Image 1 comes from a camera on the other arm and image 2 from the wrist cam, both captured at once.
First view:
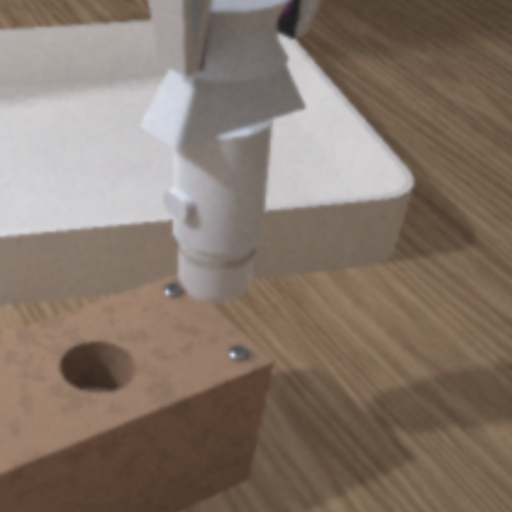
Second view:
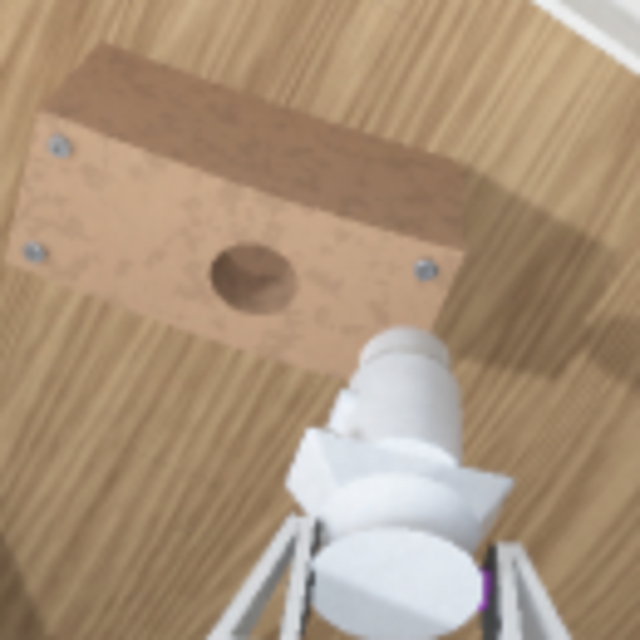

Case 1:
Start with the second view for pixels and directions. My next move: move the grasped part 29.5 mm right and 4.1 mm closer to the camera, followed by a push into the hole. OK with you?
Not yet. That move goes the wrong way. Tilt the grasped part's rear end 5.1 degrees farther from the camera, pivoting on its leading end. Shift the grasped part 29.5 mm left and 4.1 mm closer to the camera. Then guide it straight in.
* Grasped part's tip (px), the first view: x=214, y=286
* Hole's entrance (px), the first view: x=97, y=366
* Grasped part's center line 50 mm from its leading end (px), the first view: x=226, y=63
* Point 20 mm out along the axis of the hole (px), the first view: x=100, y=293
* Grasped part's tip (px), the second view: x=406, y=356
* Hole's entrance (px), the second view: x=253, y=280
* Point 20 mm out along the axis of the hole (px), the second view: x=235, y=339
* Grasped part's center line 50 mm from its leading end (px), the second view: x=397, y=528
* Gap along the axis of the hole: 10.5 mm
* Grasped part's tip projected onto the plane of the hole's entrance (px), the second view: x=408, y=324
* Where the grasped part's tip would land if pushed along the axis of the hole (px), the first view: x=209, y=323
